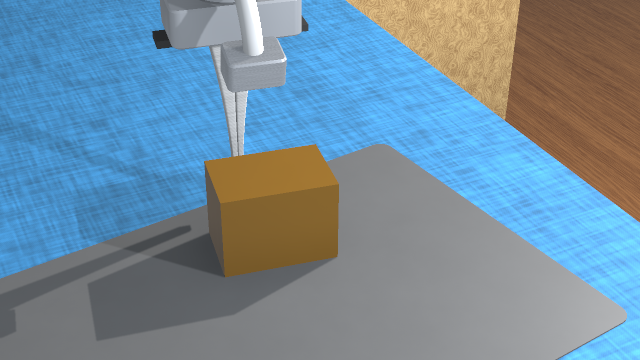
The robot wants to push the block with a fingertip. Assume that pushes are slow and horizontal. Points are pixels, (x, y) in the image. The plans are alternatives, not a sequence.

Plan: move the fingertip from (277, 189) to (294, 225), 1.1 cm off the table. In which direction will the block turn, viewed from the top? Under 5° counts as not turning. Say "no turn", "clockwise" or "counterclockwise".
clockwise

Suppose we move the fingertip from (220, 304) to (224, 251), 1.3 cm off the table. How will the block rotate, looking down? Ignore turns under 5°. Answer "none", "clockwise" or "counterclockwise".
clockwise

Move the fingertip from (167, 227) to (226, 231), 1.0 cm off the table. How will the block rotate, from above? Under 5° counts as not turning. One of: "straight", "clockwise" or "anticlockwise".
straight

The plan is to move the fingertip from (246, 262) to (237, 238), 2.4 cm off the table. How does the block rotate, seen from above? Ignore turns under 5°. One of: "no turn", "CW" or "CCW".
CW

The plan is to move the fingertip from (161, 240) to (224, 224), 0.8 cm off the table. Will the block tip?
No

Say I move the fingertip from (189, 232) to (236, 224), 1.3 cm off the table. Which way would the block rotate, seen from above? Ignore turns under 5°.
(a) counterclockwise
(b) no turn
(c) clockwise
c

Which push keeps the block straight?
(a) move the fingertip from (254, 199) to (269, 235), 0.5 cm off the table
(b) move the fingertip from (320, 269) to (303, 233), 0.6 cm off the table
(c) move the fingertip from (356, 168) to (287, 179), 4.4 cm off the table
(a)

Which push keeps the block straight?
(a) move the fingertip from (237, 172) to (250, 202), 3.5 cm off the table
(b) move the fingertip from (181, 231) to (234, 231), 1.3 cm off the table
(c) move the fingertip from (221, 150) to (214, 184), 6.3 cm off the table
(b)
